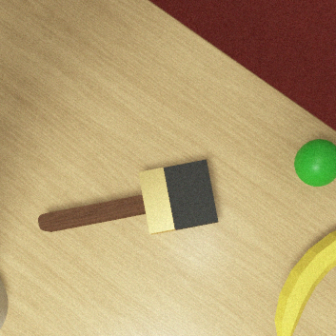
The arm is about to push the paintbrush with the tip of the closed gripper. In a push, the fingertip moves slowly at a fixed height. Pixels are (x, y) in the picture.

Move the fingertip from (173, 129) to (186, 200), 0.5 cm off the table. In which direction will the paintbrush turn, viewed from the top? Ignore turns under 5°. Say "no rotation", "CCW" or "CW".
CW
